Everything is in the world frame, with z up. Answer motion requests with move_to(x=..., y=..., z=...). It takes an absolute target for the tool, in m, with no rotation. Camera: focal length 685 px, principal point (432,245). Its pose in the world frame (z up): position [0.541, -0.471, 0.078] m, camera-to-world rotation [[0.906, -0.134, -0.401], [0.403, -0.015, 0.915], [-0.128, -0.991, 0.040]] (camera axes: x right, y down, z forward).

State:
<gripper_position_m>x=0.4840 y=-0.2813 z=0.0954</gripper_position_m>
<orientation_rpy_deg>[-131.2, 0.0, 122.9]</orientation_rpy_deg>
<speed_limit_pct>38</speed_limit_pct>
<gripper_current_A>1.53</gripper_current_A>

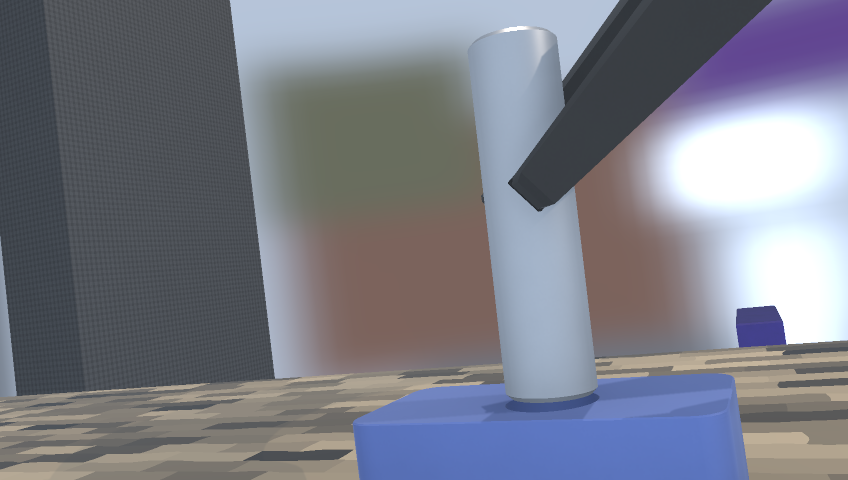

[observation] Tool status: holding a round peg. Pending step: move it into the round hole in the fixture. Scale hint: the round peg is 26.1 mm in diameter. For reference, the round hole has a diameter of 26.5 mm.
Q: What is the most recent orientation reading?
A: [-131.2, 0.0, 122.9]
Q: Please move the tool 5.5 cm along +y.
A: move_to(x=0.4840, y=-0.2263, z=0.0954)
